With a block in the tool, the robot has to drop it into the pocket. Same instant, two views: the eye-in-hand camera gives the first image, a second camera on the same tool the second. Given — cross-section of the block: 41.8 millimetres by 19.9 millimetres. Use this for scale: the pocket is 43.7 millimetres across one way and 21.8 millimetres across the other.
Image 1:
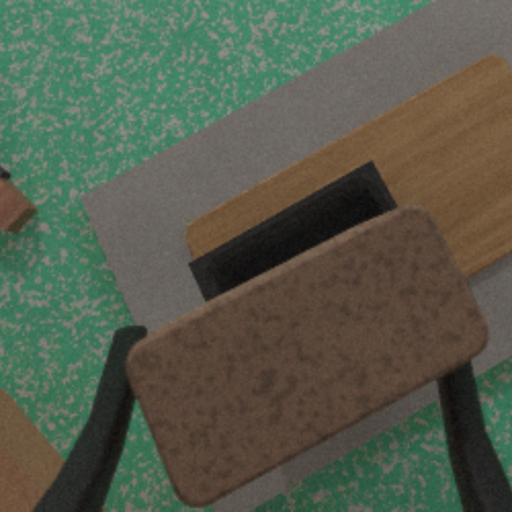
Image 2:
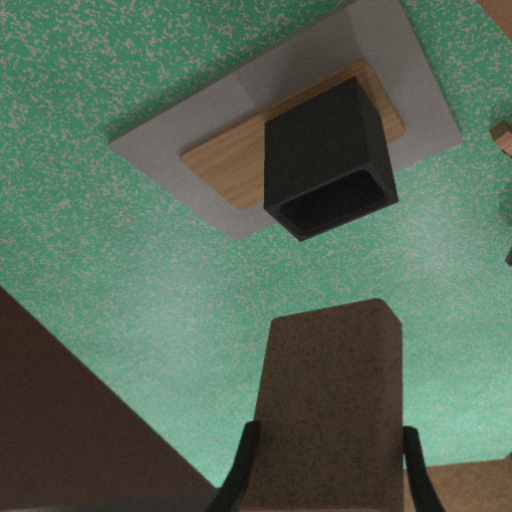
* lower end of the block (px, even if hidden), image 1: [291, 324]
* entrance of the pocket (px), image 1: [308, 266]
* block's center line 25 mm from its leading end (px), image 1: [298, 332]
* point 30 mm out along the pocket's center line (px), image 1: [294, 261]
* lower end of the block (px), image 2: [335, 321]
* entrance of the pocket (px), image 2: [332, 205]
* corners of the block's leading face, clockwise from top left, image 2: [270, 318], [380, 296], [402, 324], [298, 342]
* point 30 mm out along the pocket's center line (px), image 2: [337, 262]
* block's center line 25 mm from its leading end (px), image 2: [329, 394]
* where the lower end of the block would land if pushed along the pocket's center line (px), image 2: [323, 187]
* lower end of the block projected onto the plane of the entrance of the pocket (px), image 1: [322, 319]
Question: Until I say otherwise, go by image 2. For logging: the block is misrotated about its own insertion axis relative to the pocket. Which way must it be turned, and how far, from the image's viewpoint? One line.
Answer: counterclockwise 2 degrees
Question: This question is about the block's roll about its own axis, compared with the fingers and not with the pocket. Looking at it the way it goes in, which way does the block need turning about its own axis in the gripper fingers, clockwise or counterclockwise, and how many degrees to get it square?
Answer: 28° clockwise
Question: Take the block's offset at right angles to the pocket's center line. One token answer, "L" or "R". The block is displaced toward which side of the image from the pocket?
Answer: L
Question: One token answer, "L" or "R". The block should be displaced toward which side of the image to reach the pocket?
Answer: R
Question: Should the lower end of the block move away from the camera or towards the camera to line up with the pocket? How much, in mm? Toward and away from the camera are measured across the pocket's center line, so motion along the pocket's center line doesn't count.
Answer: 12.0 mm away
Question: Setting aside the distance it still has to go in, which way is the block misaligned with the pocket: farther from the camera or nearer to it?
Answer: Nearer
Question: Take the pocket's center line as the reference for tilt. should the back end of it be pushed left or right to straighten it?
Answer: right
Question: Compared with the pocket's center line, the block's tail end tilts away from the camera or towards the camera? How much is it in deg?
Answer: 2 degrees towards
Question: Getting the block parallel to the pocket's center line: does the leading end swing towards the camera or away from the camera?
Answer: towards
